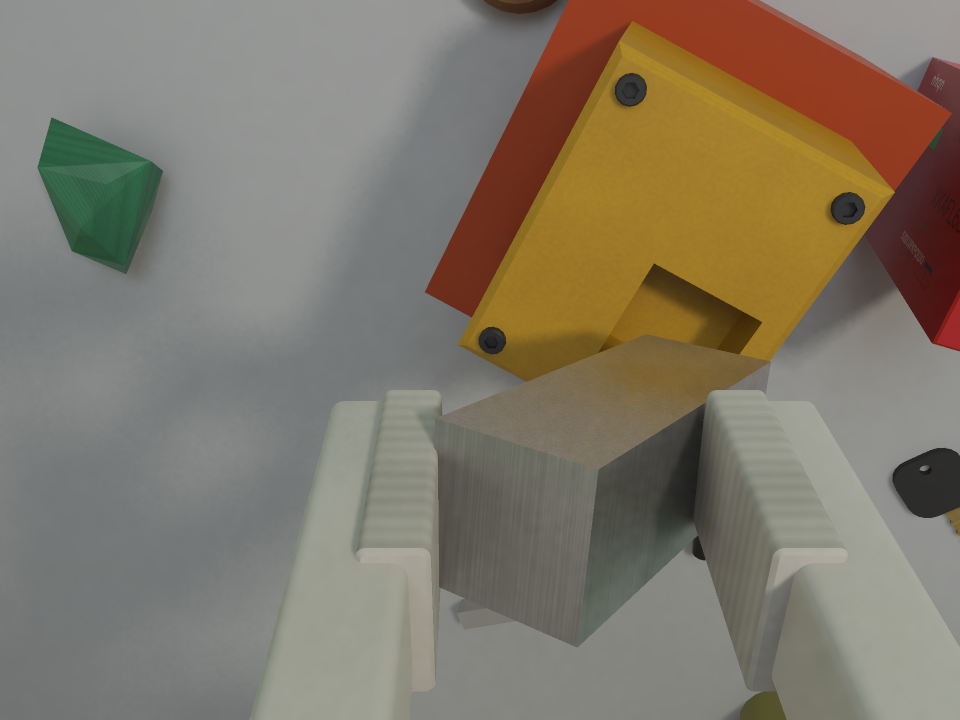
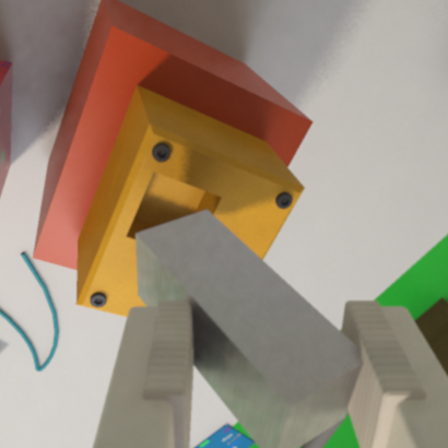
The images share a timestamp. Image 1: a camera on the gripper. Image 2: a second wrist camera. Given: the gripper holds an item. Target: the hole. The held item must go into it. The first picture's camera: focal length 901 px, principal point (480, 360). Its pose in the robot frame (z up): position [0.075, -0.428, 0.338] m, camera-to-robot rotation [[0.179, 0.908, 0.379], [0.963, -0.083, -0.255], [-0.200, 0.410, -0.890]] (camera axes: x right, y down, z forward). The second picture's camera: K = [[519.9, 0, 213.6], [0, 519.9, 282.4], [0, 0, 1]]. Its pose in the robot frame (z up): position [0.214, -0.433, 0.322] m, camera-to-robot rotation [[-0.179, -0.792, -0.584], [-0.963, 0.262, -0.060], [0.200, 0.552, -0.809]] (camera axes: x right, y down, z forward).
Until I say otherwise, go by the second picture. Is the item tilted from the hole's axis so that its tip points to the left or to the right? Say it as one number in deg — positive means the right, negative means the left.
-20.6

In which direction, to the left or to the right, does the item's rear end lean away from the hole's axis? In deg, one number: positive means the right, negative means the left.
20.6

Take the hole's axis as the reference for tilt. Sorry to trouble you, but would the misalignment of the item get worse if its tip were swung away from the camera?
No

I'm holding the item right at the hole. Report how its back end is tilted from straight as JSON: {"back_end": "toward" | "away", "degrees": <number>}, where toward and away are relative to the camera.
{"back_end": "away", "degrees": 14.7}

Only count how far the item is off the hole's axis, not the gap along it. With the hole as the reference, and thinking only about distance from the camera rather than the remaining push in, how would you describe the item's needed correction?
Further from the camera

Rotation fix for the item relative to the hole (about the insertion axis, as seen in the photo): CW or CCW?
CW

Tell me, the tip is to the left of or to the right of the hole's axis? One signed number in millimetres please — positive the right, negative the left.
-3

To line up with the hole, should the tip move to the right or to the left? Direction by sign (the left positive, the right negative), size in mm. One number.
-3
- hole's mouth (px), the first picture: (675, 341)
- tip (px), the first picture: (696, 409)
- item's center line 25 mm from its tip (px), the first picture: (629, 451)
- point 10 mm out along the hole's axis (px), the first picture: (675, 364)
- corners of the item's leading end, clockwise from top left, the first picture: (645, 334), (771, 361), (749, 486), (630, 451)
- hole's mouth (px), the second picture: (173, 217)
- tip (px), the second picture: (171, 252)
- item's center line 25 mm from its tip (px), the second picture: (227, 312)
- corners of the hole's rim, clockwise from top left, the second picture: (153, 171), (222, 197), (191, 257), (125, 236)
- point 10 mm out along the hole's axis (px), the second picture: (178, 232)
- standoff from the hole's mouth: 23 mm
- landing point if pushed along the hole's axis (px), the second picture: (161, 213)
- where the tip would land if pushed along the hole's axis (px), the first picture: (695, 351)

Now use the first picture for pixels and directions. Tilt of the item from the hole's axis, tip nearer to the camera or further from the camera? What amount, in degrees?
12.6° further

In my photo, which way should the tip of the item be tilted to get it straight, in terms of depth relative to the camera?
Toward the camera
